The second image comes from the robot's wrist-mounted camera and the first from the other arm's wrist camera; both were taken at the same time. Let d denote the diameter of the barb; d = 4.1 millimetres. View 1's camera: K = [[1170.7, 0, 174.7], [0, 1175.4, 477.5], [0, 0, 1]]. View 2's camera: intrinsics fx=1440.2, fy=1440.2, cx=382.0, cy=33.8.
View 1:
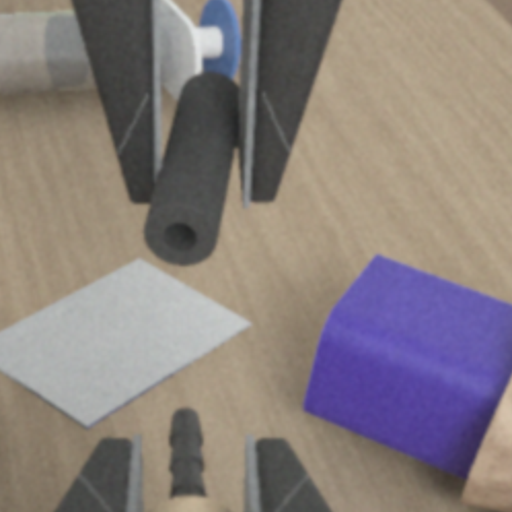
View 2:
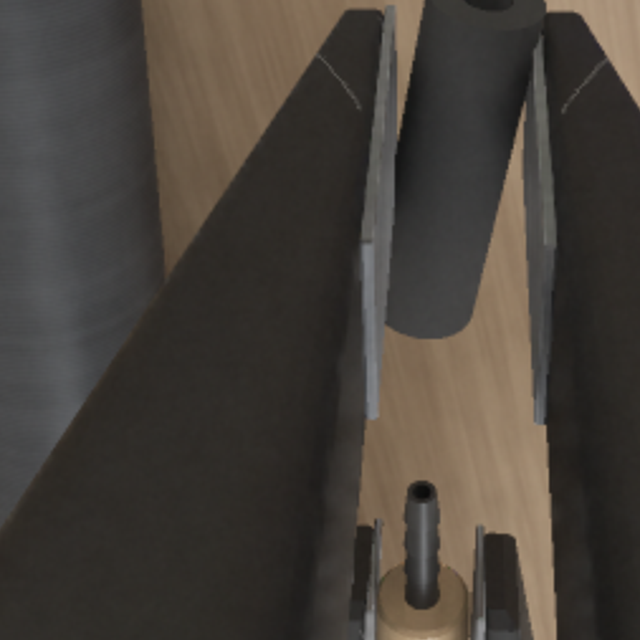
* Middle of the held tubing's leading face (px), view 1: (180, 236)
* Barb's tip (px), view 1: (185, 417)
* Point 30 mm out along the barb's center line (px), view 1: (180, 262)
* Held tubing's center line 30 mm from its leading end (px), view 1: (208, 117)
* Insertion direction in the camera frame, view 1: [0.02, 0.73, -0.68]
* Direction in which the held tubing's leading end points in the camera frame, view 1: [-0.14, 0.73, -0.66]
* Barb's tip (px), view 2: (422, 492)
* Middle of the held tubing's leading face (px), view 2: (420, 303)
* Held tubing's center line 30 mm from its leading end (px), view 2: (477, 41)
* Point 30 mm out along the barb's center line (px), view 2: (421, 278)
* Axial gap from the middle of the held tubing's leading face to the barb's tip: 30.3 mm
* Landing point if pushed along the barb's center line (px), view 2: (420, 521)
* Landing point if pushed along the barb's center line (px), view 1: (185, 392)

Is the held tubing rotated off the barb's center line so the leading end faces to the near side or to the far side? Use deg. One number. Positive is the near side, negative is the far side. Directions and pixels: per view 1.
-1

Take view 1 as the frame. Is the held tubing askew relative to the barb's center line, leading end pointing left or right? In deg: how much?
Left, 9°

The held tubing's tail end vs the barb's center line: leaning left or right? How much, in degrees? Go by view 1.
Right, 9°

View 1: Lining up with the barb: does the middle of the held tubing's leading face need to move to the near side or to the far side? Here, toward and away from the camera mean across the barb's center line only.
Far side

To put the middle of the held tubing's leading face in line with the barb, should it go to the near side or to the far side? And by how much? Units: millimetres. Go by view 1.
Far side, 4.0 mm

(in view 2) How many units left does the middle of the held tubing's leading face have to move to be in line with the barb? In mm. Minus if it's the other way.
-0.1

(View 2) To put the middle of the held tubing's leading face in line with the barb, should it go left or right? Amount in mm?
Right, 0.1 mm
